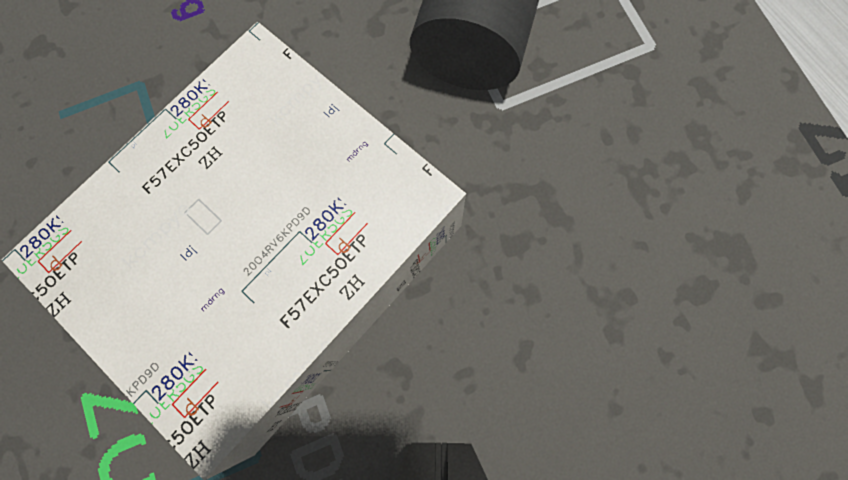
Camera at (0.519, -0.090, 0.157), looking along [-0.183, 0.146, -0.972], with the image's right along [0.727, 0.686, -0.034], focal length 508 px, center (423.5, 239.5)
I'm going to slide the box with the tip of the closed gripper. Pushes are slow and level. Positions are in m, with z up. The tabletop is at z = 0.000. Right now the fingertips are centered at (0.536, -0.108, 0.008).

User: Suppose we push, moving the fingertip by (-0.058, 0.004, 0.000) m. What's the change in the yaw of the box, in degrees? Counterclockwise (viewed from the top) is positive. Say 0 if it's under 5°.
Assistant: 0

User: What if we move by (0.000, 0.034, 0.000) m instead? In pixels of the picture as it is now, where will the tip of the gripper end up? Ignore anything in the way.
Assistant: (521, 358)
